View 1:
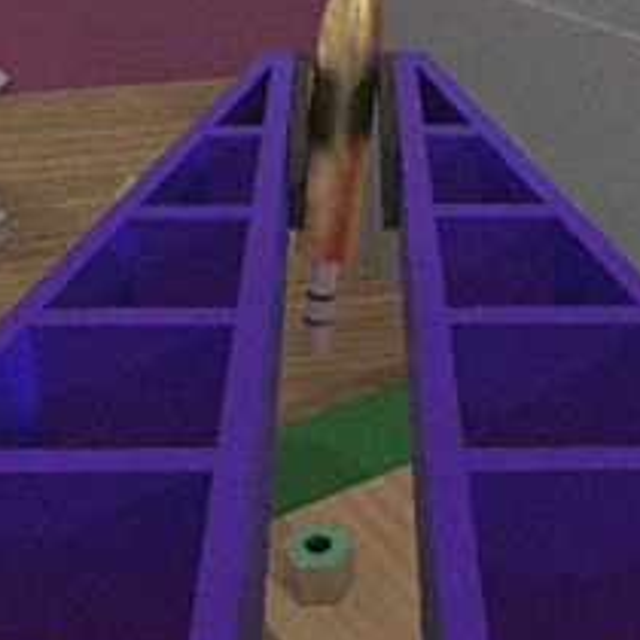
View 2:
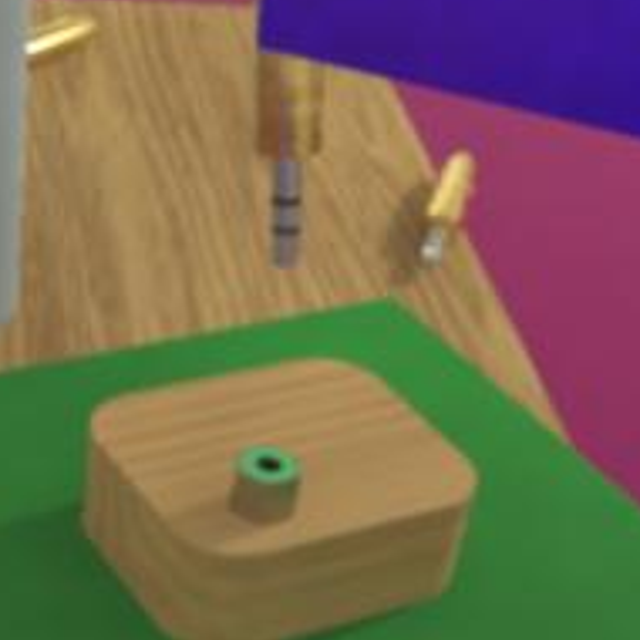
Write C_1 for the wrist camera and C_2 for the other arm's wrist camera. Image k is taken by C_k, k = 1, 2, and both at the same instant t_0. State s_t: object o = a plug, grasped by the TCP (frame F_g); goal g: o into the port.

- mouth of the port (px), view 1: (318, 544)
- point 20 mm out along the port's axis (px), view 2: (291, 331)
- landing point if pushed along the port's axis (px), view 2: (253, 463)

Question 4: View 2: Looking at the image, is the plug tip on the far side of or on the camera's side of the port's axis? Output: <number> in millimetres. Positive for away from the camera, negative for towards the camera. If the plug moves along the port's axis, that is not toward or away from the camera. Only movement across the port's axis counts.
-0.4

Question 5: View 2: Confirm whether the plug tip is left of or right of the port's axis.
left

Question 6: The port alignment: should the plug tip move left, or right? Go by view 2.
right
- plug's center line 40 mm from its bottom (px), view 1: (349, 49)
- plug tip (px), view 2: (285, 265)
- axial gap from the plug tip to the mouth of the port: 29.0 mm
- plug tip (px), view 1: (313, 351)
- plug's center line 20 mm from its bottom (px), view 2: (288, 95)
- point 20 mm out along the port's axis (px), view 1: (315, 420)

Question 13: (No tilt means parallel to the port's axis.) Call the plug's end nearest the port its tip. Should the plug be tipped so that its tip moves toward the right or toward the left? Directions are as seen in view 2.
Its tip should move toward the left.
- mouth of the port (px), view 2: (269, 464)

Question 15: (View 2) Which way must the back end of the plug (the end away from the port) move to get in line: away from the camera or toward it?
Toward it

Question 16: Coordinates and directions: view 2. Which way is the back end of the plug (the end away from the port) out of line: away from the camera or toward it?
Away from the camera
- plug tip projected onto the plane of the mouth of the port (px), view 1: (316, 533)

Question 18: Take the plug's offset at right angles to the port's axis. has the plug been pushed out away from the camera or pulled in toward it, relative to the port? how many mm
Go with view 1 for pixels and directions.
pushed out away from the camera, 2.1 mm

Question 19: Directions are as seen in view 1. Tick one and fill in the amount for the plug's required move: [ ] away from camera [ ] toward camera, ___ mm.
Toward camera, 2.1 mm
